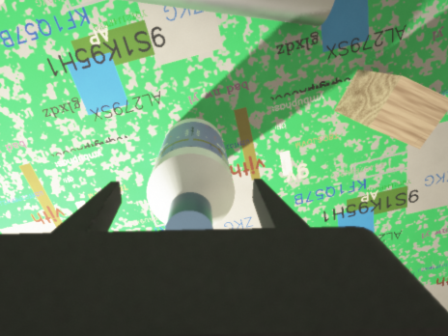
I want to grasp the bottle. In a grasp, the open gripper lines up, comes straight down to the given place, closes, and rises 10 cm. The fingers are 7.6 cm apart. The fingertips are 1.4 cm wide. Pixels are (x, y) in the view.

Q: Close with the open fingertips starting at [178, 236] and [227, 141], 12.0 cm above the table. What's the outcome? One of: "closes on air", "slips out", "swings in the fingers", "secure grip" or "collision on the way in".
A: secure grip
